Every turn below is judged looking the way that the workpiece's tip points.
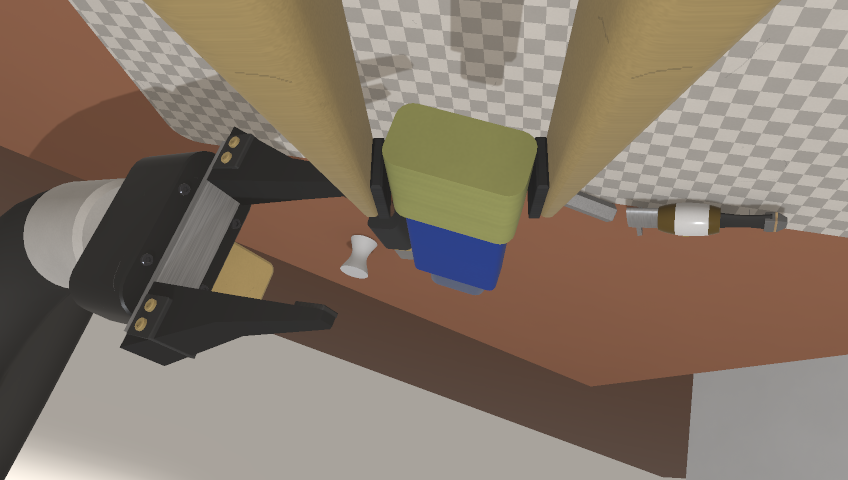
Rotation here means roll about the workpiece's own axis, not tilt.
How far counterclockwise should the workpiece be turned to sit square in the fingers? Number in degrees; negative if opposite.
17
